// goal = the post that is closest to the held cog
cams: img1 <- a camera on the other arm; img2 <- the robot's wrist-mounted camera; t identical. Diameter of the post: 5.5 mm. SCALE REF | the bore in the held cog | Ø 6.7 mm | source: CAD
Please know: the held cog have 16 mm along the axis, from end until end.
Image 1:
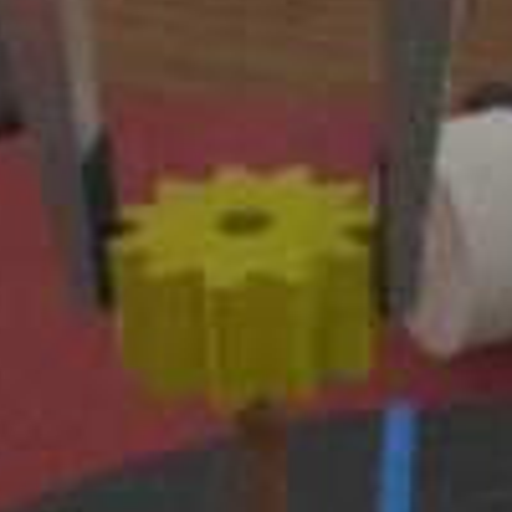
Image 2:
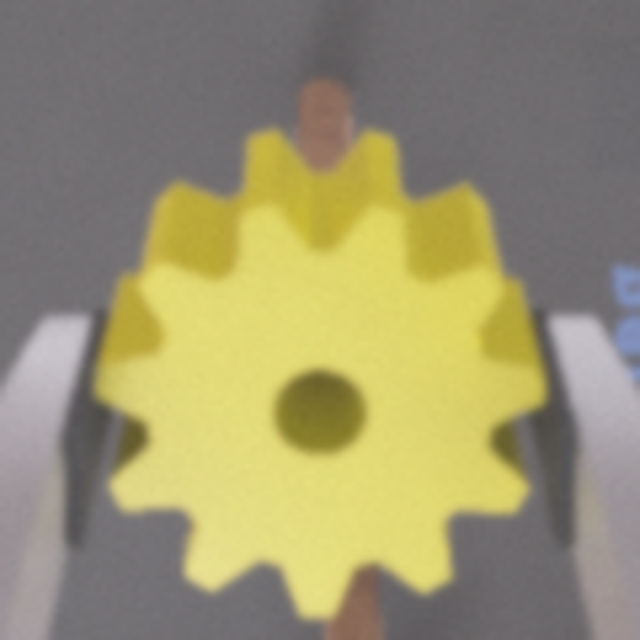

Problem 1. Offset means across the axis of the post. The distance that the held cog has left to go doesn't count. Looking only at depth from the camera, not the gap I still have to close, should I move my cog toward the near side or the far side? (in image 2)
Toward the far side.
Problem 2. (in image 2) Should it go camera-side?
No.
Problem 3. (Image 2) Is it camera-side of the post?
Yes.
